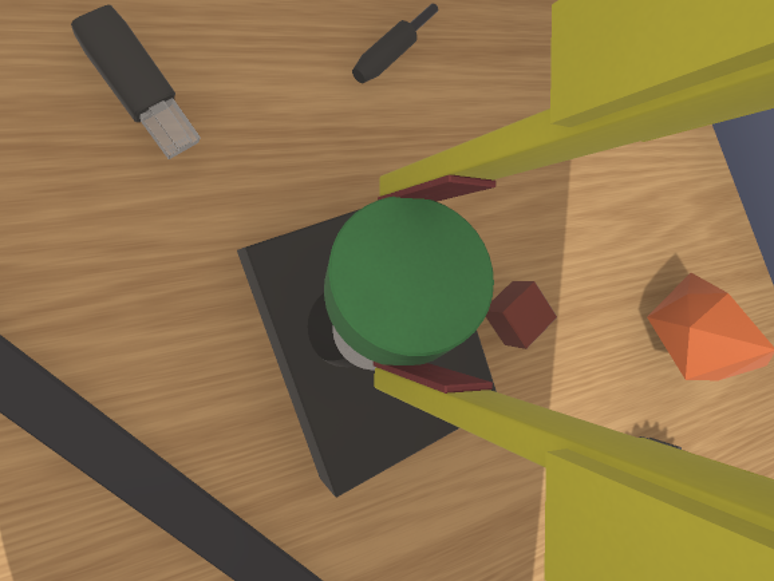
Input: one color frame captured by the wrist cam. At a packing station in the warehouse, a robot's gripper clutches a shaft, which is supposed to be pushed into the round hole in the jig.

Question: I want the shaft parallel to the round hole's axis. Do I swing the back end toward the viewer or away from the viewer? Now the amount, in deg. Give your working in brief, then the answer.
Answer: Tip at x=373, y=328
50 mm back along its center line: x=411, y=275
If it were straight, that would be at x=466, y=349
The difference has a component of 61.1 px toward the viewer
At about 4.36 px/mm, that's 61.1 / 4.36 = 14.0 mm
Its back end leans asin(14.0 / 50) = 16° that way, so its tip points away from the viewer
Answer: 16 degrees away
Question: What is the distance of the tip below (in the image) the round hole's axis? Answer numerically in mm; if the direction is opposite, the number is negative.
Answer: -0.6
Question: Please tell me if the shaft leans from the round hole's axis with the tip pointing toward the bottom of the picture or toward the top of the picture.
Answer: Down
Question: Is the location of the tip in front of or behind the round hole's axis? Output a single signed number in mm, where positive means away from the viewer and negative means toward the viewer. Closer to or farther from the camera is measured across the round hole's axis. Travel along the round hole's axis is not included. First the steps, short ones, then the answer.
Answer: Tip at x=373, y=328, round hole at x=348, y=325
Gap along the axis ≈ 30.9 mm
Pushed straight in, it lands at x=339, y=321
Its miss has a component of 9.8 px toward the viewer
Scale that way ≈ 2.77 px/mm
Offset = 9.8 / 2.77 = 3.5 mm
Answer: -3.5
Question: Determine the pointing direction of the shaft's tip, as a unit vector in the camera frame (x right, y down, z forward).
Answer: [-0.19, 0.34, 0.92]
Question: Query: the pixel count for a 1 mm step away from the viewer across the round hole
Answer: 2.8
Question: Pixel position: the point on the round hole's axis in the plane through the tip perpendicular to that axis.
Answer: x=384, y=333
